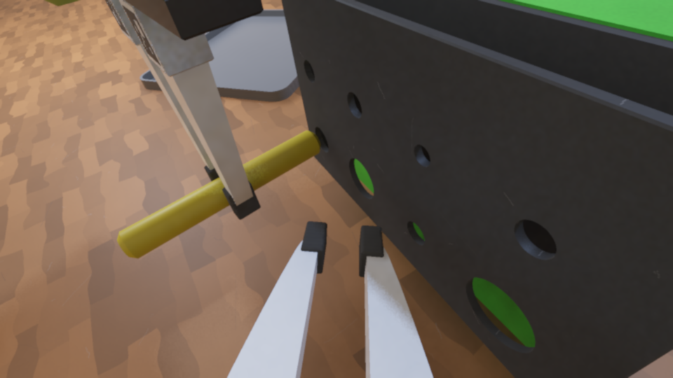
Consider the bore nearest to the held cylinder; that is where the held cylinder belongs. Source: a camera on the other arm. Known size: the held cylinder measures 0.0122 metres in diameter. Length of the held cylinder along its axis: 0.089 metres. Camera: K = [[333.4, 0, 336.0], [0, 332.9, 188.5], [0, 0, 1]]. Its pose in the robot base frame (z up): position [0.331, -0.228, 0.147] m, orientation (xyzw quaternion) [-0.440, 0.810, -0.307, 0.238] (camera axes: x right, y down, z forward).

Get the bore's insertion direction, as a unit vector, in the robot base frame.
[0.00, -1.00, 0.00]
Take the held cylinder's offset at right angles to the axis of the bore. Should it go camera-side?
No.
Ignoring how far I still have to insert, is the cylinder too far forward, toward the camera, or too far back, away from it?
It's too far forward.
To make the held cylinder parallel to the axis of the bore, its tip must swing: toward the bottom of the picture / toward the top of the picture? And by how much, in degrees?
Down, 5 deg
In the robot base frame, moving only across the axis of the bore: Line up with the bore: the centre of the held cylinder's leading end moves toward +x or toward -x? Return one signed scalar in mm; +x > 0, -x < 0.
4.0
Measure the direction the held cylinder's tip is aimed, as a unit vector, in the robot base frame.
[0.14, -0.99, 0.01]
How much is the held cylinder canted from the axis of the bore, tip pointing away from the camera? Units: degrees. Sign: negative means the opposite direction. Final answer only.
6
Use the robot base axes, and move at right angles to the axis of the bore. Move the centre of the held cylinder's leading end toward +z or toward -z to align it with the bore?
-z
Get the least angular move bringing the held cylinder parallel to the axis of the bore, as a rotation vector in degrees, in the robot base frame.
[1, 0, -8]
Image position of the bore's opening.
[321, 139]
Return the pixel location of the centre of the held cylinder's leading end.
[315, 140]
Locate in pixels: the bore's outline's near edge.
[325, 138]
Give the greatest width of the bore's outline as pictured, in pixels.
28 px
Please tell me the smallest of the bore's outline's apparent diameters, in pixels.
8 px
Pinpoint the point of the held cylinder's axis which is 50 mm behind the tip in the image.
[219, 194]
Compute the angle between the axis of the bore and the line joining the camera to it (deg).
72 deg
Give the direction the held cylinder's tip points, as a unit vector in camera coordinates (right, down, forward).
[0.78, -0.51, 0.37]
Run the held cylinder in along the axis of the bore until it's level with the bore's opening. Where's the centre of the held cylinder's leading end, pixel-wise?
[324, 136]
